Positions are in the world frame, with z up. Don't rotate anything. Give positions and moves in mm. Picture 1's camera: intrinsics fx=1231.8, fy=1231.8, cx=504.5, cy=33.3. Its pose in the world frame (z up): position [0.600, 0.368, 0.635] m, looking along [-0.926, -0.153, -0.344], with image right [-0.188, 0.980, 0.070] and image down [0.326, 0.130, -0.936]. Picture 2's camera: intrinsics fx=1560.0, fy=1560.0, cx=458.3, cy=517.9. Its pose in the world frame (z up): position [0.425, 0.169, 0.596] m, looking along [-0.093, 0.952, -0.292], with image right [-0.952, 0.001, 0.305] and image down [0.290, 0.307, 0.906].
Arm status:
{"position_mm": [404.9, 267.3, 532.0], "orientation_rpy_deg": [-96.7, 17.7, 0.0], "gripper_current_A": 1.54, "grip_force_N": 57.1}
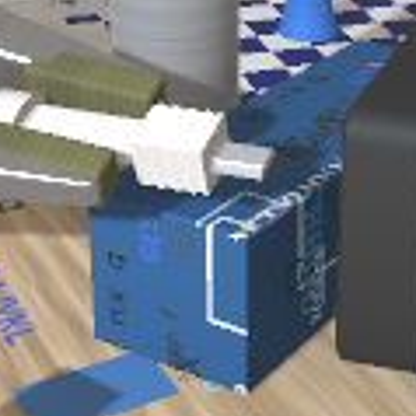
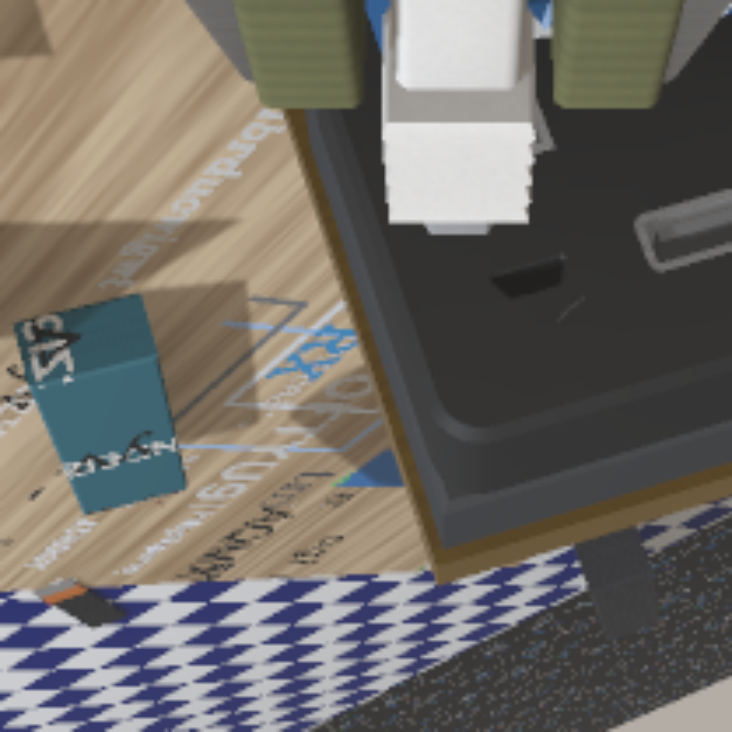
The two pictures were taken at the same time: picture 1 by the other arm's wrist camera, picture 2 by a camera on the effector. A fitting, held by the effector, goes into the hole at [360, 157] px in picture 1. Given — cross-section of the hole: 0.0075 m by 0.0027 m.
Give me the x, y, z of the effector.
[404.9, 267.3, 532.0]
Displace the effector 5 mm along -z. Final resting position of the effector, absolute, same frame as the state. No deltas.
[404.9, 267.3, 527.0]
